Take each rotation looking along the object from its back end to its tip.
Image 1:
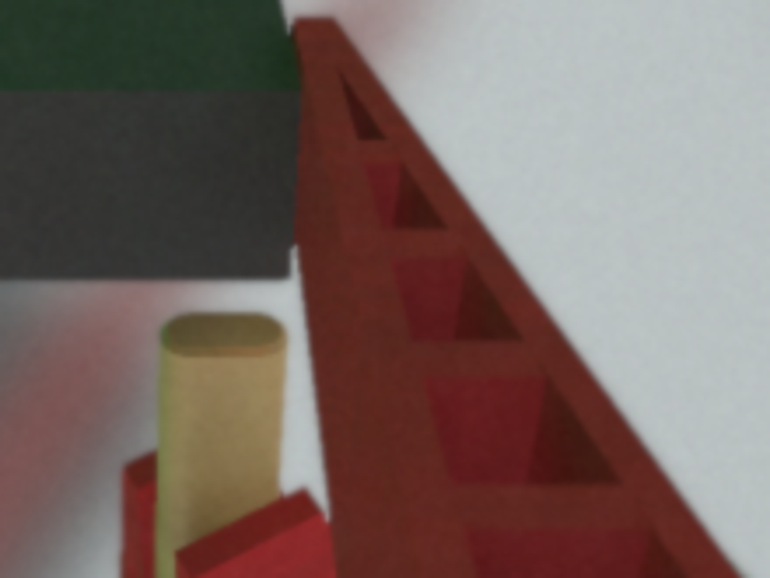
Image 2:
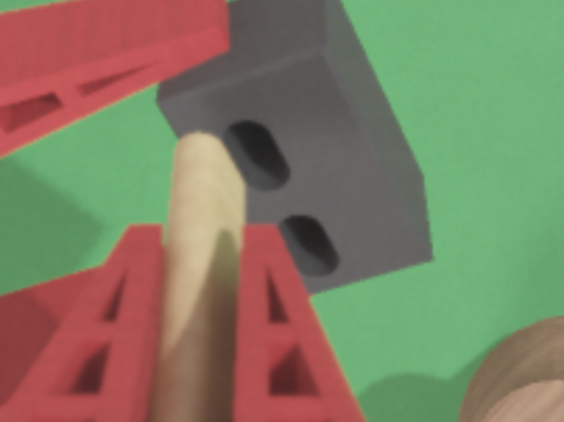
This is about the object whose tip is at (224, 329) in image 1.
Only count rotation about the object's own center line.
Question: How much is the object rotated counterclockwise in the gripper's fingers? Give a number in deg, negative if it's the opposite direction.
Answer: 23
